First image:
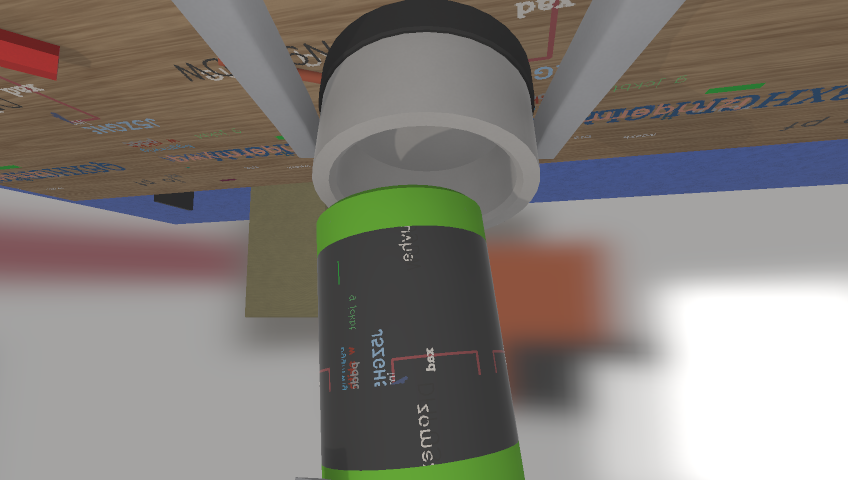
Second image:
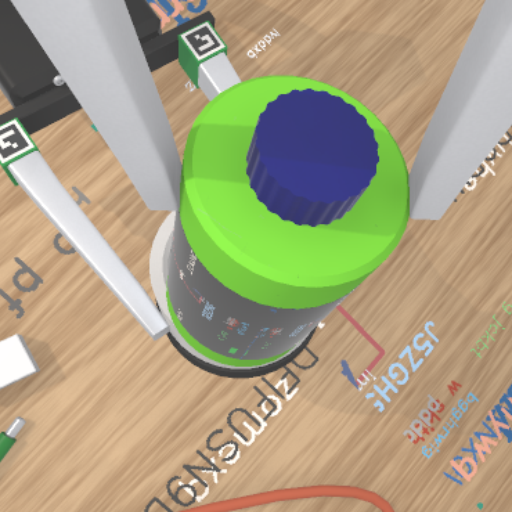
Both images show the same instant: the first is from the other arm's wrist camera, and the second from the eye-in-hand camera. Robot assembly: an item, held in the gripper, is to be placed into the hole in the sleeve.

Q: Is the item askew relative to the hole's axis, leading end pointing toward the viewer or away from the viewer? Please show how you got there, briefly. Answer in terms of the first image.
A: Leading end at [399, 219]
50 mm back along its center line: [412, 360]
If it were straight, that would be at [394, 358]
The difference has a component of 2.8 px away from the viewer
At about 0.53 px/mm, that's 2.8 / 0.53 = 5.3 mm
Its tail end leans asin(5.3 / 50) = 6° that way, so its leading end points toward the viewer
Final answer: Toward
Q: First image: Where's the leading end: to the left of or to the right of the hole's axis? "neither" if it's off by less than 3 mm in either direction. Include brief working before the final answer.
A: Leading end at [399, 219], hole at [425, 190]
Gap along the axis ≈ 4.5 mm
Pushed straight in, it lands at [400, 208]
Its miss has a component of 25.4 px to the left
Scale that way ≈ 2.79 px/mm
Offset = 25.4 / 2.79 = 9.1 mm
Final answer: Left
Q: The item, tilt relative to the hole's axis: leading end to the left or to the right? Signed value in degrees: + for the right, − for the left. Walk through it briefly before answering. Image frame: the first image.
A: Leading end at [399, 219]
50 mm back along its center line: [412, 360]
If it were straight, that would be at [394, 358]
The difference has a component of 18.0 px to the right
At about 3.1 px/mm, that's 18.0 / 3.1 = 5.8 mm
Its tail end leans asin(5.8 / 50) = 7° that way, so its leading end points to the left
Final answer: -7
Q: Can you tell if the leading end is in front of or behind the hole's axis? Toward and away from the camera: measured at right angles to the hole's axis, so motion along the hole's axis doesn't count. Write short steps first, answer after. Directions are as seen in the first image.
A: The first image: leading end at [399, 219], hole at [425, 190]
The second image: leading end at [240, 295], hole at [241, 263]
Let g be the gap along the axis, d the offset away from the first image's camera, and s the offset to the right in the first image
s ≈ -9.1 mm
In the first image it looks 10.7 mm out along the axis: 0.85 g + 0.53 d + 0.02 s = 10.7
In the second image it looks -12.9 mm out along the axis: 0.4 g - 0.75 d + 0.52 s = -12.9
Solving: g = 4.5 mm, d = 13.3 mm
Final answer: Behind
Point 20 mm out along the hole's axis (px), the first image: [425, 243]
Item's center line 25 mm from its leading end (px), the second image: [252, 273]
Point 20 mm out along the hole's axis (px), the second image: [242, 242]
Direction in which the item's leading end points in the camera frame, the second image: [-0.23, 0.26, 0.94]
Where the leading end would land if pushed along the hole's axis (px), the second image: [240, 299]
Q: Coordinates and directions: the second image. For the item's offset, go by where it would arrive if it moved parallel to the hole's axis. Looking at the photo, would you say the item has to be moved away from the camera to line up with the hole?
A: Yes
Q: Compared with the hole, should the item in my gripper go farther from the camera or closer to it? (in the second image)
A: It should go farther from the camera.
